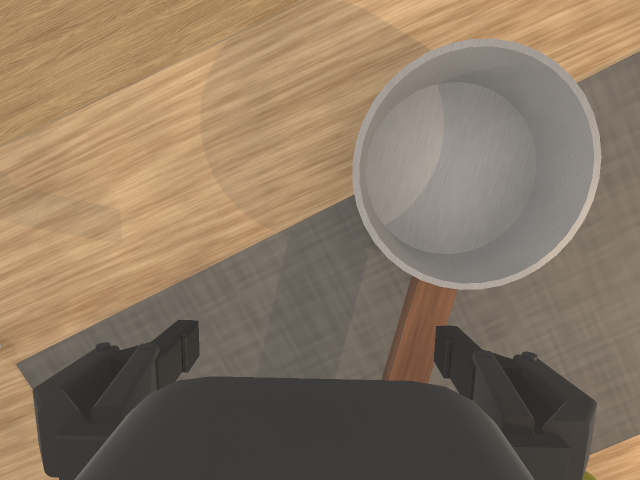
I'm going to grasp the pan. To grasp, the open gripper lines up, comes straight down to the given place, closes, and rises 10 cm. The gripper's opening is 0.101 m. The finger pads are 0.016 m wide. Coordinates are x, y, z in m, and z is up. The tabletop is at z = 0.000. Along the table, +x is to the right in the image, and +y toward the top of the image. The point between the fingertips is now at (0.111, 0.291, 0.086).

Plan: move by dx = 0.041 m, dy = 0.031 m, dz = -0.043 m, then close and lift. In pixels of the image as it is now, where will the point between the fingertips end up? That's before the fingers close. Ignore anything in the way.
(396, 250)

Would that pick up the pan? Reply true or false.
false
